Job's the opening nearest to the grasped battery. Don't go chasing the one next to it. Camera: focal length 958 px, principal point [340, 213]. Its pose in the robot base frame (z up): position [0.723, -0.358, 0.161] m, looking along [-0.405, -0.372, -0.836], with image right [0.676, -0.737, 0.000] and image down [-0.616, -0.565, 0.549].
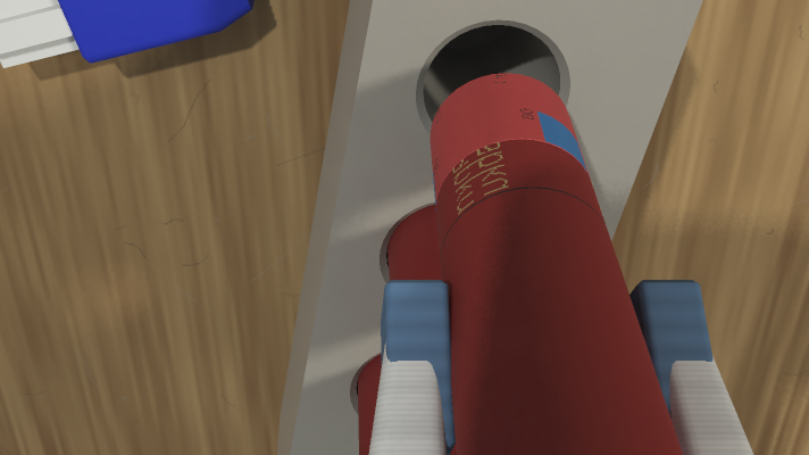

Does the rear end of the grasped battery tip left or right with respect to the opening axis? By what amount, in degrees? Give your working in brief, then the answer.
Leading end at [499, 135]
50 mm back along its center line: [558, 419]
If it were straight, that would be at [579, 410]
The difference has a component of 22.8 px left
At about 11.57 px/mm, that's 22.8 / 11.57 = 2.0 mm
Its rear end leans asin(2.0 / 50) = 2° that way, so its leading end points right
So: 2° left
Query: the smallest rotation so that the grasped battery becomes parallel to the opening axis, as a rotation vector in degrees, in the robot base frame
[1, 2, 0]
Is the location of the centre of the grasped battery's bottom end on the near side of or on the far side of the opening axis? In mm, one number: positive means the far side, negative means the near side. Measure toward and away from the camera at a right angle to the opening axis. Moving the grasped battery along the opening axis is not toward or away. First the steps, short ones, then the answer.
Leading end at [499, 135], opening at [492, 93]
Gap along the axis ≈ 7.5 mm
Pushed straight in, it lands at [492, 108]
Its miss has a component of 14.8 px to the far side
Scale that way ≈ 6.47 px/mm
Offset = 14.8 / 6.47 = 2.3 mm
So: 2.3
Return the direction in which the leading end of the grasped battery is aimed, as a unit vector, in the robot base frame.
[0.04, -0.01, -1.00]
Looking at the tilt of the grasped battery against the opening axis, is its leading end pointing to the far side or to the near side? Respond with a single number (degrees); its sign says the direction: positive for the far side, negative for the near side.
-1
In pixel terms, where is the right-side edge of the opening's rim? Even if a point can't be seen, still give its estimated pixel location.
[560, 72]
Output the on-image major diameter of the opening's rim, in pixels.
140
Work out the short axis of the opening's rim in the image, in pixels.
122
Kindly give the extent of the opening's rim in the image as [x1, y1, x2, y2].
[424, 28, 561, 152]
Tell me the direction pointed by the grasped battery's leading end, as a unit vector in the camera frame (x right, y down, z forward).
[0.03, -0.57, 0.82]
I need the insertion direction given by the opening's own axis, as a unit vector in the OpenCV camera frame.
[0.00, -0.55, 0.84]
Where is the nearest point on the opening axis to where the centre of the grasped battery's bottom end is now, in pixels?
[500, 118]
